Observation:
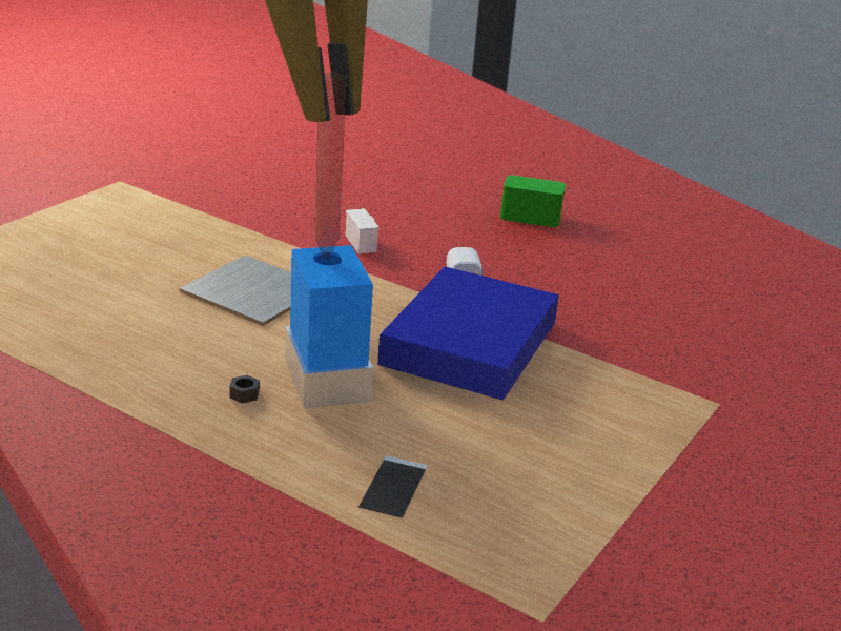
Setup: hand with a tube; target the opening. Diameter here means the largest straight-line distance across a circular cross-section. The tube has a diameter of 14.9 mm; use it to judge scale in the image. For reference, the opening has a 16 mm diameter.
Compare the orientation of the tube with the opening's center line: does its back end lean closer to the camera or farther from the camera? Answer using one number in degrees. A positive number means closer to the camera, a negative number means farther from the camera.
0
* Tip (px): (326, 257)
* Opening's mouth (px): (328, 258)
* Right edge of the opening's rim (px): (342, 259)
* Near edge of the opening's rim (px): (328, 264)
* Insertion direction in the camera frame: [-0.07, 0.87, 0.48]
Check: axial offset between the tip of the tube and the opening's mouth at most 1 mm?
Yes
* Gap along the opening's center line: 0.1 mm
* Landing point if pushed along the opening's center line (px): (326, 257)
